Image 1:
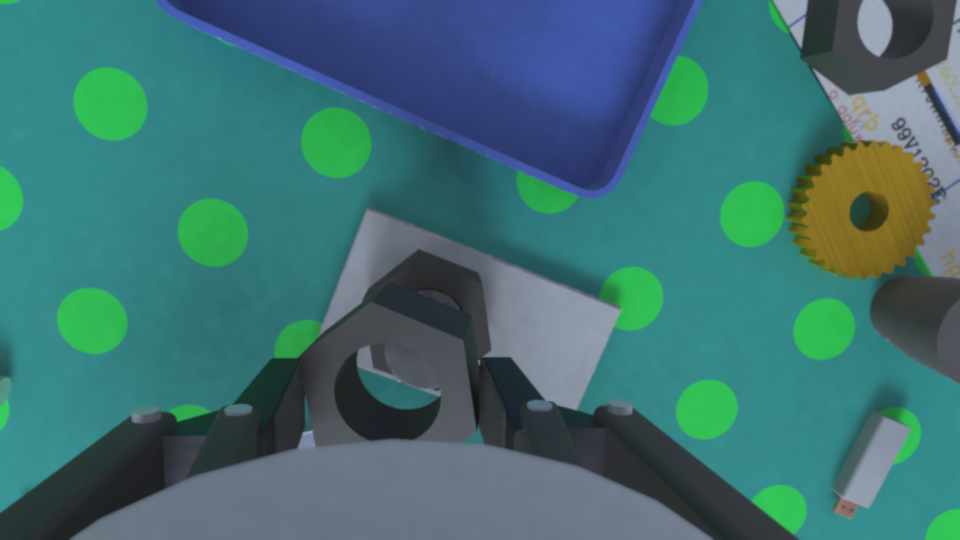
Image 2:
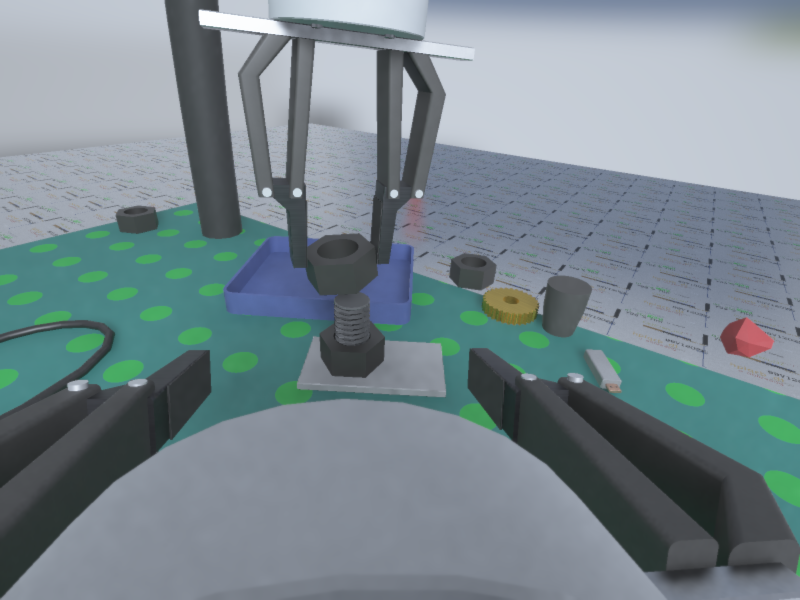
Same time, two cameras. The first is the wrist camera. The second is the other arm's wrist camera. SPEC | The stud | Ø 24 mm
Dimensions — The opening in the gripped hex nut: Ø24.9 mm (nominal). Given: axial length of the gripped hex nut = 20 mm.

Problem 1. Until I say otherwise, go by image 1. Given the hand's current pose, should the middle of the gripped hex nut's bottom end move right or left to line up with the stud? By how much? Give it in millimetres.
Right, 5.6 mm
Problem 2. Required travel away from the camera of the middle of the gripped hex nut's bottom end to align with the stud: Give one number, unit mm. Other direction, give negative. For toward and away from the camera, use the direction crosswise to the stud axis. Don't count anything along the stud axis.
0.6
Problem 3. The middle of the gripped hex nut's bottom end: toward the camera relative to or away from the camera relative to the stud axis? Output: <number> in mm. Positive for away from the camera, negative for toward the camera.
-0.6
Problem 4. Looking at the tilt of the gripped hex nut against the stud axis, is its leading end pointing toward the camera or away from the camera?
Toward
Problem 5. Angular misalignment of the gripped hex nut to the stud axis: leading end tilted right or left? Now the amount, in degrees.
Right, 8 degrees
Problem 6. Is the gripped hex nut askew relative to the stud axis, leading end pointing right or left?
Right
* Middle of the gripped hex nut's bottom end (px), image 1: (404, 364)
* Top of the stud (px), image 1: (426, 350)
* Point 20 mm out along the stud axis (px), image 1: (425, 373)
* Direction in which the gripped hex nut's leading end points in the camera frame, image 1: [0.09, -0.21, 0.97]
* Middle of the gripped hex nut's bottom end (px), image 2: (342, 277)
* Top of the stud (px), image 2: (352, 299)
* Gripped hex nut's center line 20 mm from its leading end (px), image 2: (337, 249)
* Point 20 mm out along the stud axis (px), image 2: (351, 271)
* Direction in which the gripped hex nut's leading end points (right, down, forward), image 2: [0.08, 0.82, 0.56]
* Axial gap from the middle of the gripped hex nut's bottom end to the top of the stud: 15.7 mm
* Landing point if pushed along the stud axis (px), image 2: (343, 299)
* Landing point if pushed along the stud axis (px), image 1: (406, 347)
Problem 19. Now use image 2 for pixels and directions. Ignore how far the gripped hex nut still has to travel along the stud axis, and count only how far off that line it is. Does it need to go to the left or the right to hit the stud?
right
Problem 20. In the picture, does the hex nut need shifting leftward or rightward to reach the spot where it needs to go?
It needs shifting rightward.
